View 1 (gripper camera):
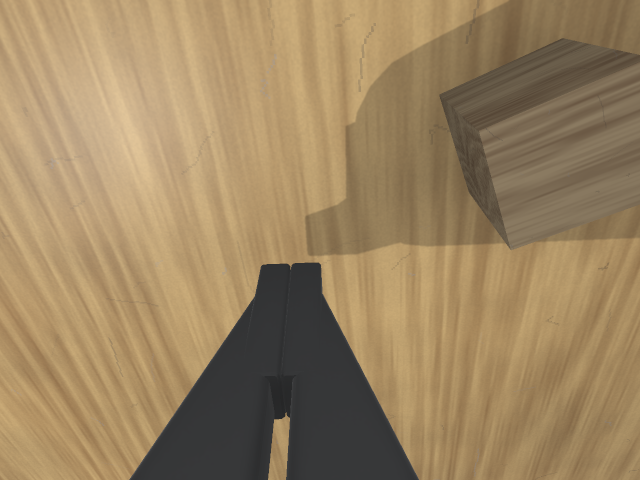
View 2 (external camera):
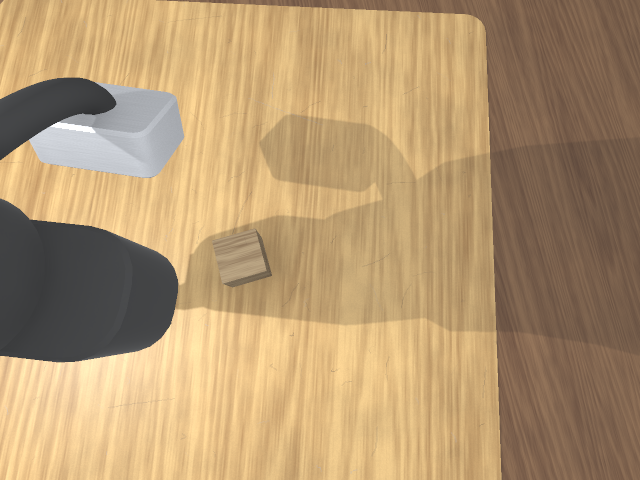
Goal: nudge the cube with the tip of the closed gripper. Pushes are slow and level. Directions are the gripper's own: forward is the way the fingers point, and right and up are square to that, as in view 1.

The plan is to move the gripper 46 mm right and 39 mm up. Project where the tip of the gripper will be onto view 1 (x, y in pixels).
[489, 135]

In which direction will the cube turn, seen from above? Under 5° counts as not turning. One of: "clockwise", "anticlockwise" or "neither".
clockwise

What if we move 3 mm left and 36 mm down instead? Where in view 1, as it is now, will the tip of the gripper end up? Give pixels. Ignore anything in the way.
[292, 373]

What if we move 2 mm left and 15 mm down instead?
[290, 325]

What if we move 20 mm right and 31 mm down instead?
[366, 359]
